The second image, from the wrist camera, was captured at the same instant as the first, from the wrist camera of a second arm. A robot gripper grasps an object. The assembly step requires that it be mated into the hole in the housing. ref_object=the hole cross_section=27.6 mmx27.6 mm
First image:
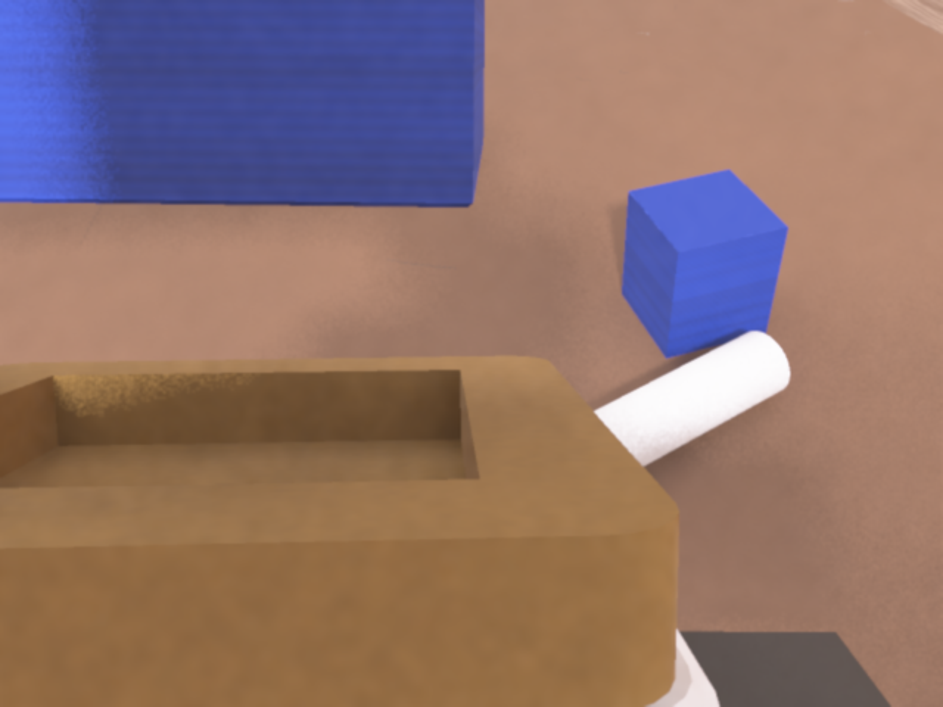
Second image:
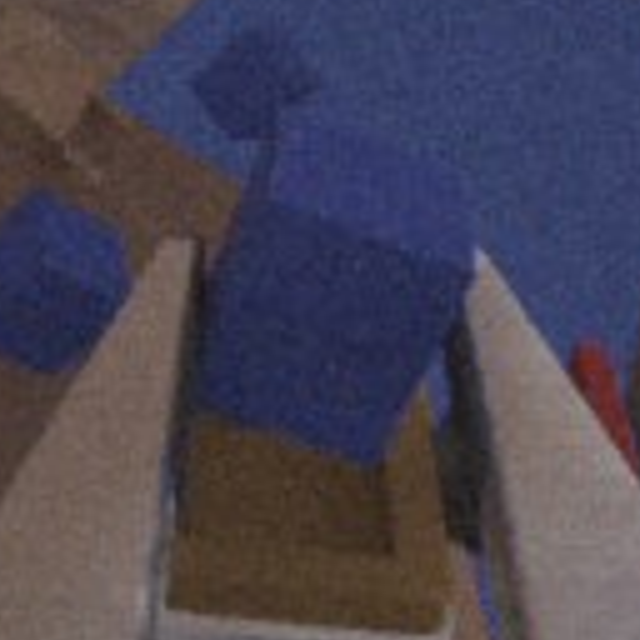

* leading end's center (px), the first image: (253, 167)
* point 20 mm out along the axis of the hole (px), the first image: (187, 18)
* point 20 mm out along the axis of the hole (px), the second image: (309, 344)
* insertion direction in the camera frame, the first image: [0.01, 0.99, 0.13]
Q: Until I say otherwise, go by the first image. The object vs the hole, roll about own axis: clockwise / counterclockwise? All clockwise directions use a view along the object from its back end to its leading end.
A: clockwise
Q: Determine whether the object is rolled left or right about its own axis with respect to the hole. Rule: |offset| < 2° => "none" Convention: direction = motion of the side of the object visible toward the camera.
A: left
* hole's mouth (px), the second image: (282, 471)
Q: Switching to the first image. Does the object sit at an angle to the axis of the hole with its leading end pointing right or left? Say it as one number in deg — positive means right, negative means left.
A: 2
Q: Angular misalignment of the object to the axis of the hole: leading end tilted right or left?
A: right
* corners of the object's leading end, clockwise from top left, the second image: (200, 294), (373, 353), (374, 467), (180, 404)
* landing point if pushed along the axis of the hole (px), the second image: (267, 456)
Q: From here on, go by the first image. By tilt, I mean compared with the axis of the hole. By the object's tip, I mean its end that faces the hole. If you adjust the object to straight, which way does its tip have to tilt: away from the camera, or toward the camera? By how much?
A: Toward the camera, 11 degrees
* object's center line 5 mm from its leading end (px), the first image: (246, 68)
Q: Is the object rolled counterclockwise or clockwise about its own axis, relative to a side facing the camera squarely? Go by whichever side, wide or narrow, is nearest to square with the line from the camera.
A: clockwise
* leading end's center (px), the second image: (283, 377)
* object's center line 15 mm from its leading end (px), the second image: (328, 280)
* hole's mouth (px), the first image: (206, 412)
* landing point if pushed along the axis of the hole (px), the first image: (263, 405)
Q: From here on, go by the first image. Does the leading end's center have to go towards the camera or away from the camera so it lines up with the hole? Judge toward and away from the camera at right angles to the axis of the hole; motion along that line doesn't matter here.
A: towards
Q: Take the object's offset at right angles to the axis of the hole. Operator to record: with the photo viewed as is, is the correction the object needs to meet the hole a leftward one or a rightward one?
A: Leftward
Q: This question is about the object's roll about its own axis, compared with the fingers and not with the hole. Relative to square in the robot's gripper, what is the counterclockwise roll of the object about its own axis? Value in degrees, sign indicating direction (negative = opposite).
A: -2
